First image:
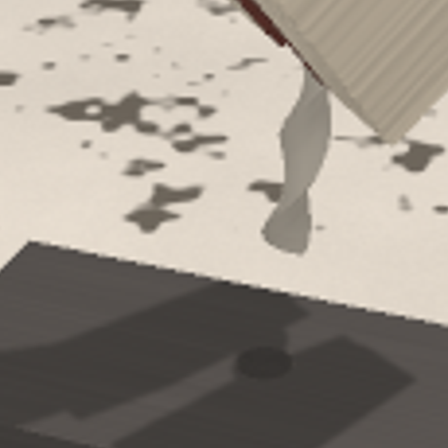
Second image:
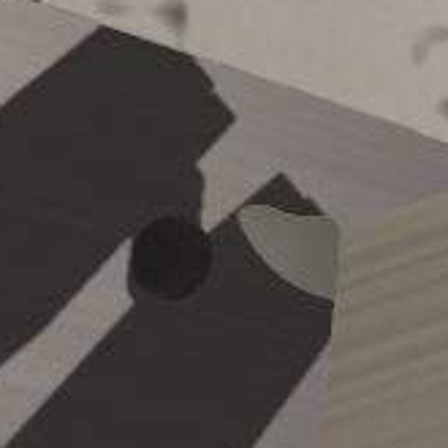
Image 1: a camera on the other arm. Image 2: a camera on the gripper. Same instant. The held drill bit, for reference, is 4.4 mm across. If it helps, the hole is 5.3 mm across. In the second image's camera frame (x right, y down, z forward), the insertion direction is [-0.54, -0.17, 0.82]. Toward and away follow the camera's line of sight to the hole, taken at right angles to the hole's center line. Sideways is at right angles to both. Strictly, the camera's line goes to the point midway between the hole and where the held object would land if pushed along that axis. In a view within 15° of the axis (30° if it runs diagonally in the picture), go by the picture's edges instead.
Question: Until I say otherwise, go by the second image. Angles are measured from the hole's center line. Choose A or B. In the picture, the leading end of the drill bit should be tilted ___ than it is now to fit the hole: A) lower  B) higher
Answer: A

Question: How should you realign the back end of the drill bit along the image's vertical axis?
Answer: Tilt it up

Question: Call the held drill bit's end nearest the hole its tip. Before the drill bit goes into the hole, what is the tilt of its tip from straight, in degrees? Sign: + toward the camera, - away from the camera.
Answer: +12°

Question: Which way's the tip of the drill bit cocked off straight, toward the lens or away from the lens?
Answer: Toward
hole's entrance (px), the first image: (264, 362)
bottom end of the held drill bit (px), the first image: (284, 243)
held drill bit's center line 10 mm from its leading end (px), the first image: (301, 155)
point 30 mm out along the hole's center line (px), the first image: (262, 56)
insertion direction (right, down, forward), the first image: [0.00, 0.79, 0.62]
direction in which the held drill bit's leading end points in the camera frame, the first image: [-0.15, 0.65, 0.74]
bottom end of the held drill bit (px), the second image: (266, 222)
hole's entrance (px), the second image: (172, 258)
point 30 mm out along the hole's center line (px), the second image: (392, 362)
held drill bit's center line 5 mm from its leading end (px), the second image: (313, 251)
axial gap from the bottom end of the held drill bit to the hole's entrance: 10 mm
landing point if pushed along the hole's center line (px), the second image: (197, 194)
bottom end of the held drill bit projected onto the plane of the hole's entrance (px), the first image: (283, 340)

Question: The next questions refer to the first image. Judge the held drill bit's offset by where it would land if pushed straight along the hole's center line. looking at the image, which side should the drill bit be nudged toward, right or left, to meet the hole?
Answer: left

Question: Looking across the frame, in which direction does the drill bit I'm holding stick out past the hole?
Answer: To the right.

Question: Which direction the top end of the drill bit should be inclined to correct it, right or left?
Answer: It should be inclined to the left.

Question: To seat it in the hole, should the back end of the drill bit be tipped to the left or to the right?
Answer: left
